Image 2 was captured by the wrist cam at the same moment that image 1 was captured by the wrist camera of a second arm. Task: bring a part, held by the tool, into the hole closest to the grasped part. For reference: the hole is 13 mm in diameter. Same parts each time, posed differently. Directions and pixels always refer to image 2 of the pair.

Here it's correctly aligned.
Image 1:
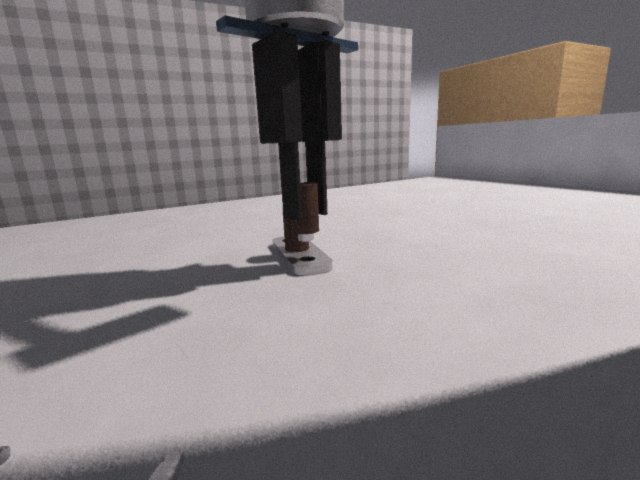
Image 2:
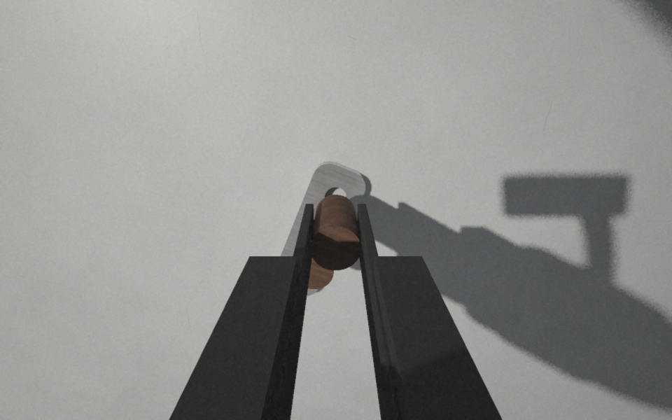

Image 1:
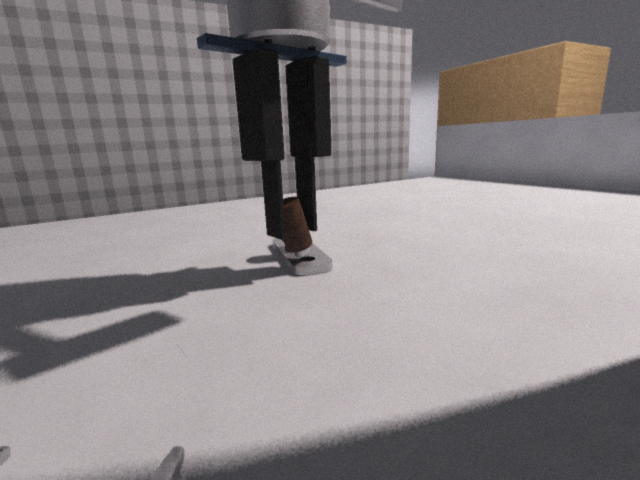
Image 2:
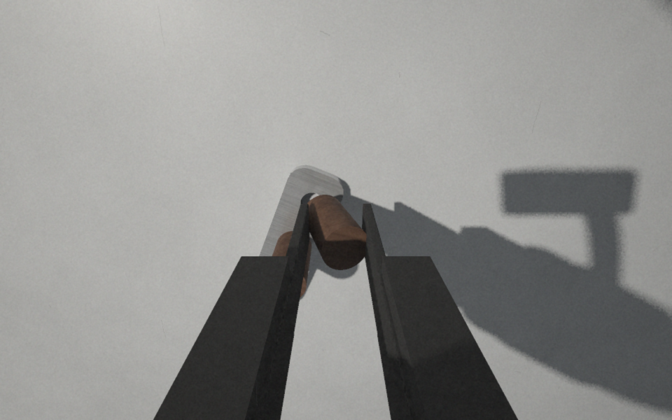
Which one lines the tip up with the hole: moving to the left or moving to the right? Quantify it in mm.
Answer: Left, 4.5 mm

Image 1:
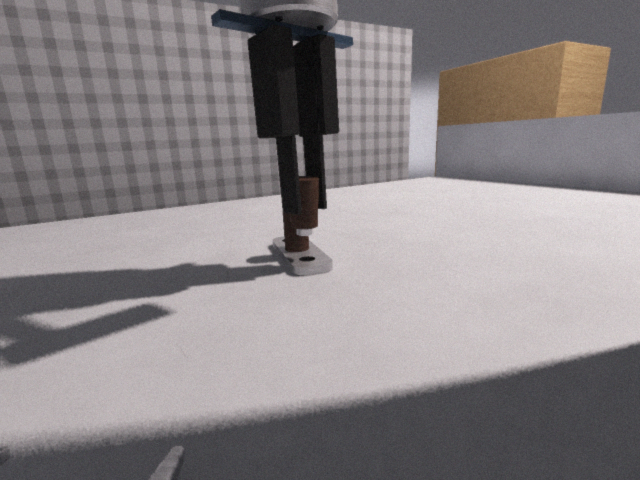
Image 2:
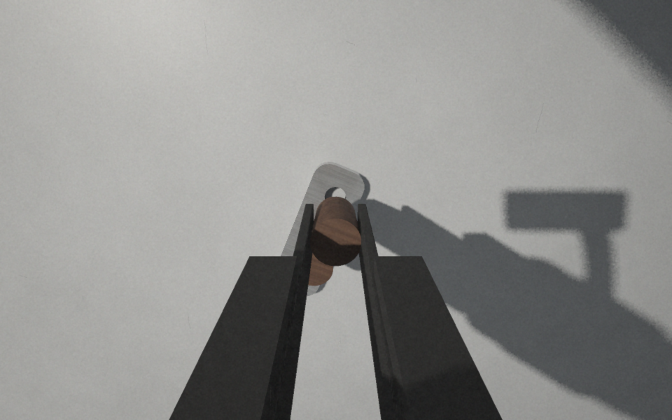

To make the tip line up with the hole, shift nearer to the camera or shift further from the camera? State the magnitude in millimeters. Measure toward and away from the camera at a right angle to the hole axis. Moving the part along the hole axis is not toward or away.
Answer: Nearer, 1.6 mm

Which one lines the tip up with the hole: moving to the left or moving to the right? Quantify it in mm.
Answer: Left, 0.2 mm

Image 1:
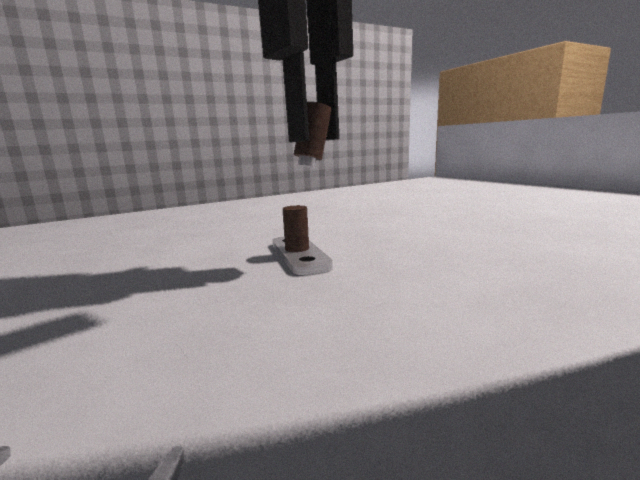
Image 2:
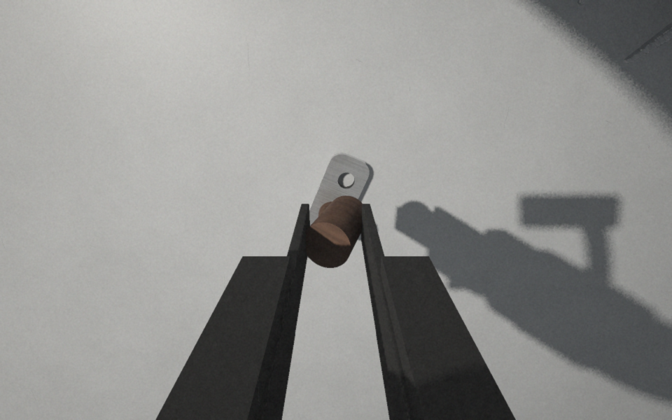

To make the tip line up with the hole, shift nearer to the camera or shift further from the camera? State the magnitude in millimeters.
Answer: Further, 4.3 mm

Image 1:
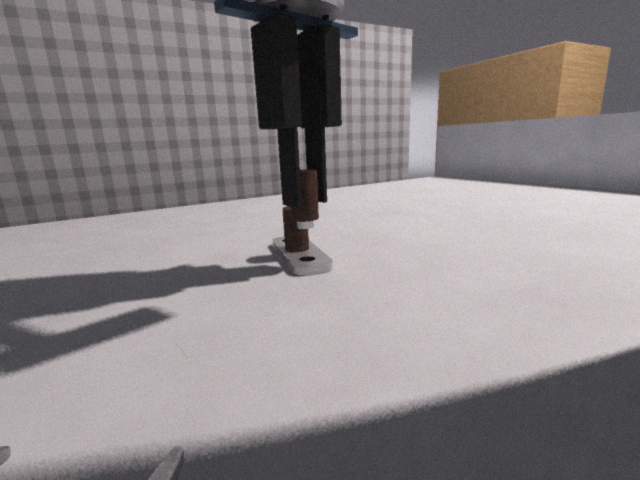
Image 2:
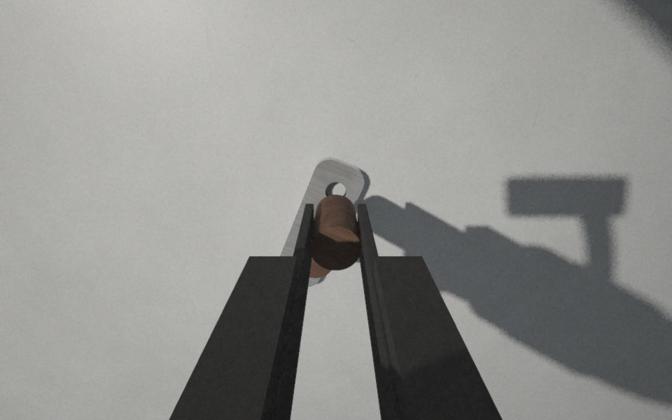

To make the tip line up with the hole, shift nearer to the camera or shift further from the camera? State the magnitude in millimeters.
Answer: 0.0 mm

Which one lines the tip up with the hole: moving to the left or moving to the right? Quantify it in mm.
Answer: Right, 0.1 mm

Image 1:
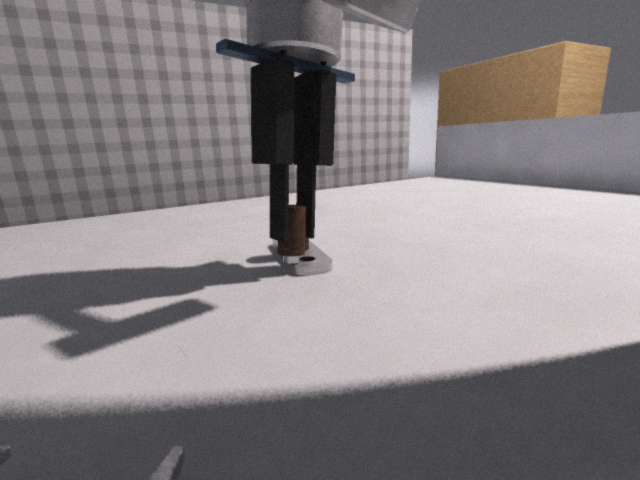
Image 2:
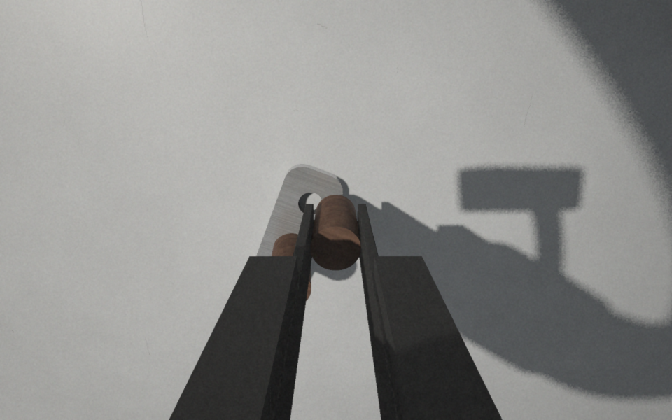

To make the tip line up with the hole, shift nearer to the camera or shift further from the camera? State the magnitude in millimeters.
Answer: Nearer, 4.5 mm

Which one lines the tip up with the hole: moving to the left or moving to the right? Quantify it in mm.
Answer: Left, 13.1 mm
